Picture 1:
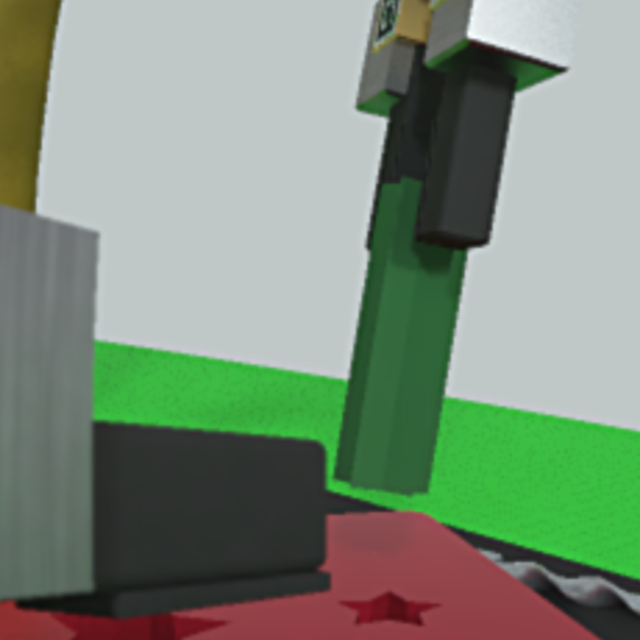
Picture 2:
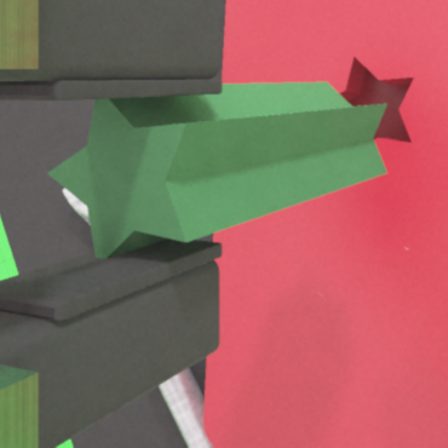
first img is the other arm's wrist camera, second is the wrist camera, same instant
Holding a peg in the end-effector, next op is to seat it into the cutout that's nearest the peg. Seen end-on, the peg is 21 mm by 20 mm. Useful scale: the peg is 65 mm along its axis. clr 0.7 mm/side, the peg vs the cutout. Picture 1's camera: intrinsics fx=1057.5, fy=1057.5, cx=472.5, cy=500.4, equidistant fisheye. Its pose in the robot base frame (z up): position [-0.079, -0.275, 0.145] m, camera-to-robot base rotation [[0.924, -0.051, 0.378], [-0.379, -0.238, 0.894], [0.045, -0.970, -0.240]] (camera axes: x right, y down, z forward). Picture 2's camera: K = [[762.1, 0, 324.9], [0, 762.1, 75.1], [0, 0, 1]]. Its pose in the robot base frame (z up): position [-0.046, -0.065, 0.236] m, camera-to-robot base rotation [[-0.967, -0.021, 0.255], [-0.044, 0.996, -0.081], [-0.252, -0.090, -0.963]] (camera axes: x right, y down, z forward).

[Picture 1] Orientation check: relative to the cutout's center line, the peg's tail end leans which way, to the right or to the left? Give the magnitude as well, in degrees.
7 degrees right

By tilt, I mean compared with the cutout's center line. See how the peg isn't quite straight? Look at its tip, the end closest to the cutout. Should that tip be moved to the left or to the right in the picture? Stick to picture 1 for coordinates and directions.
Right

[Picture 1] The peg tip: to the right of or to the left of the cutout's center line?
left

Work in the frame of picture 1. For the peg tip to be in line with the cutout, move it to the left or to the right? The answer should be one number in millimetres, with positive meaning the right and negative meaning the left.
2.4

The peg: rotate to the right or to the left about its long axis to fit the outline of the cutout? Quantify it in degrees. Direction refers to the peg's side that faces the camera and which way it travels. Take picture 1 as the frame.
1 degree left

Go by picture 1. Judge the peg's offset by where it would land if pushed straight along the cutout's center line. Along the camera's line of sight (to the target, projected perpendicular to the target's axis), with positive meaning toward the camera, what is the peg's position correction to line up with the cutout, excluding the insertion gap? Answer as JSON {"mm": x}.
{"mm": 6.1}

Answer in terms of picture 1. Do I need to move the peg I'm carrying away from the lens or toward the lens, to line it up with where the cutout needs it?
I need to move it toward the lens.

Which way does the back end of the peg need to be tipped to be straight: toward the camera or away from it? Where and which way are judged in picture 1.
The back end needs to be tipped toward the camera.

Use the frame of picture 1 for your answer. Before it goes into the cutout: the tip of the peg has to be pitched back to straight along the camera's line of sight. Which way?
Away from the lens

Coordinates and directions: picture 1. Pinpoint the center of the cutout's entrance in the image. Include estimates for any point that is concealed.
(389, 609)

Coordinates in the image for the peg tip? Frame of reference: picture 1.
(380, 488)

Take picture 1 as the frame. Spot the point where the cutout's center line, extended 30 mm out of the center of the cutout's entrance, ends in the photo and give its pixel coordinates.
(392, 472)

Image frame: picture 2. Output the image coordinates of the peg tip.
(343, 136)

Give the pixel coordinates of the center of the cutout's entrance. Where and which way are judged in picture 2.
(368, 108)

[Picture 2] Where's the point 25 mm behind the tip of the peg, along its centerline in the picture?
(282, 148)

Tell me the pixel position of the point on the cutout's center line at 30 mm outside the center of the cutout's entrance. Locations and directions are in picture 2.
(336, 100)

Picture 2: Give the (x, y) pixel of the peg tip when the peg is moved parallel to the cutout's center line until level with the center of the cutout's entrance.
(369, 138)

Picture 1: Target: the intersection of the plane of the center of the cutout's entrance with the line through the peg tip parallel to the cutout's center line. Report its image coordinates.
(378, 599)

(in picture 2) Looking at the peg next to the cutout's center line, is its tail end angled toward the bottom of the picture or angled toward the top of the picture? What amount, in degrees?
5 degrees down

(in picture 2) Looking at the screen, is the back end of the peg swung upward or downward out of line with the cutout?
downward
